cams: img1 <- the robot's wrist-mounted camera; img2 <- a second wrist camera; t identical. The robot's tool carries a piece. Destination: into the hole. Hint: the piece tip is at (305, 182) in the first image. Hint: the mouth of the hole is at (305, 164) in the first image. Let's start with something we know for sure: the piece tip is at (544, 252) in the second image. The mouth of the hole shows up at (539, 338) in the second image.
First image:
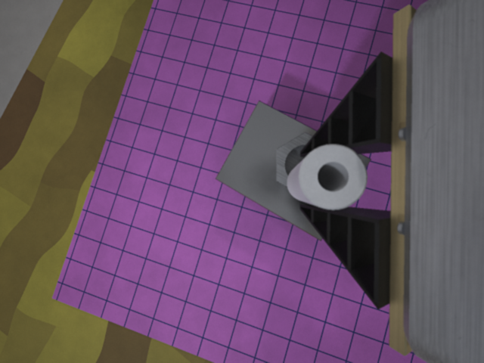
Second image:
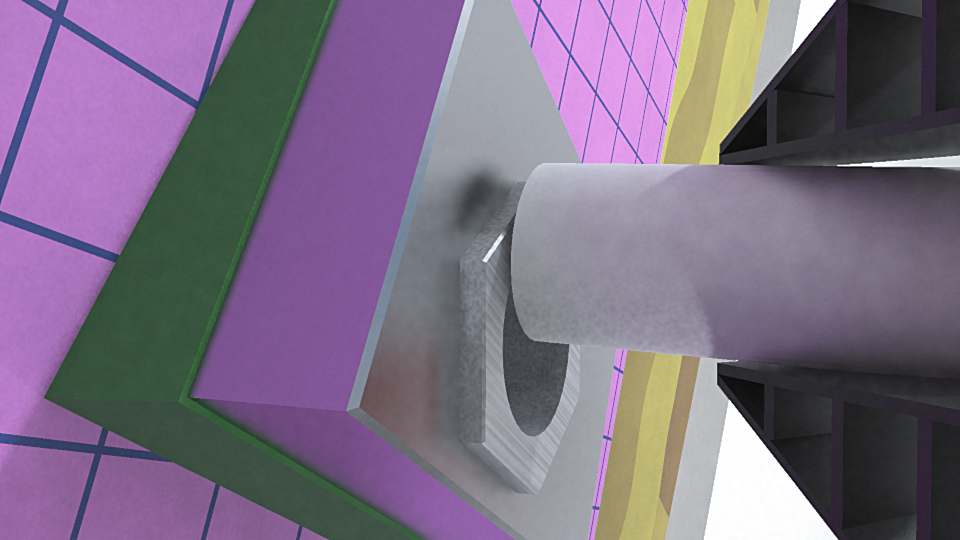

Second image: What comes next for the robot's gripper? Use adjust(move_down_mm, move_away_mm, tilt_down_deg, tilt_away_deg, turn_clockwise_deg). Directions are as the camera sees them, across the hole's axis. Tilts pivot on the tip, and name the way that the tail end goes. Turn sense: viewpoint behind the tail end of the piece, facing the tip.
adjust(13.8, 0.9, -3, 0, 0)
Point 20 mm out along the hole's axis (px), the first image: (310, 162)
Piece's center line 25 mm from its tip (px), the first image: (312, 181)
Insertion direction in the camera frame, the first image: [0.14, -0.01, 0.99]
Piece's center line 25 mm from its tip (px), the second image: (704, 260)
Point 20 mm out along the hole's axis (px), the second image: (664, 344)
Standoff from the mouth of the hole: 0.8 mm
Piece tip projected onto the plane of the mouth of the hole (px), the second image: (539, 252)
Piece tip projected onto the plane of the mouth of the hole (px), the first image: (305, 182)
